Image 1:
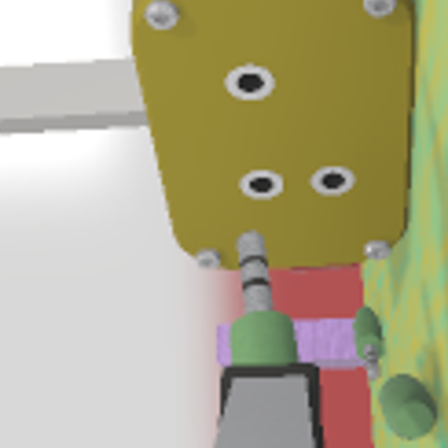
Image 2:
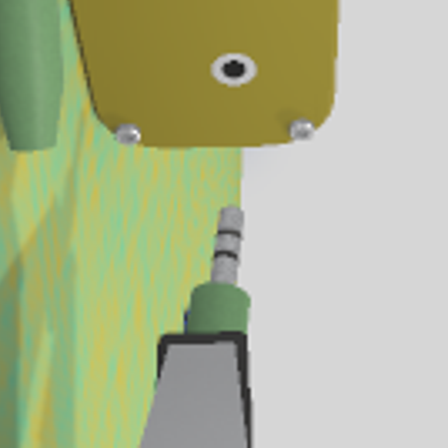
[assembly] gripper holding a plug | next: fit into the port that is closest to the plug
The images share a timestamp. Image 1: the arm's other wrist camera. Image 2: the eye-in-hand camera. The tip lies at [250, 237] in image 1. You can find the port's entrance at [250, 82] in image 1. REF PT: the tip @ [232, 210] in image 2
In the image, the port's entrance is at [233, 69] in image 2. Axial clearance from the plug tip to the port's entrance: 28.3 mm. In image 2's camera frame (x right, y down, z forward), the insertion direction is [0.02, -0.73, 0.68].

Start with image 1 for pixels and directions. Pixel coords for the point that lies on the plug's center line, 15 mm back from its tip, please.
[262, 336]
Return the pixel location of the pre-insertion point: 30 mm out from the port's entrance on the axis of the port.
[250, 248]
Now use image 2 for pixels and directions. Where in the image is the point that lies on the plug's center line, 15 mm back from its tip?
[219, 304]
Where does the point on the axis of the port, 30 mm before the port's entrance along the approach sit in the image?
[232, 220]
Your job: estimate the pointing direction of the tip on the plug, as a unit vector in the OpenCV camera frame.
[0.12, -0.75, 0.65]
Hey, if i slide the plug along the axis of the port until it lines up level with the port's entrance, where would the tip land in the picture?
[233, 69]
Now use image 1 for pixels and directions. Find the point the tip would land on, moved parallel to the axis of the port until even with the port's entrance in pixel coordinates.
[250, 82]
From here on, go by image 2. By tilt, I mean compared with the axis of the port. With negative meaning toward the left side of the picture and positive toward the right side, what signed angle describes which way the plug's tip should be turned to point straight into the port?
-6°
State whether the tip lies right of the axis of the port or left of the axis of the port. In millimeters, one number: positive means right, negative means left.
0
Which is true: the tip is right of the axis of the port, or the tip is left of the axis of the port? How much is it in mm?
0 mm
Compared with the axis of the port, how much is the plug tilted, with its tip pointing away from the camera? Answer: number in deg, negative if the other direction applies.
-1
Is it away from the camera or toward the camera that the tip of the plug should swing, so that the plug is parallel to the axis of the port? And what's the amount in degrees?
Away, 1°
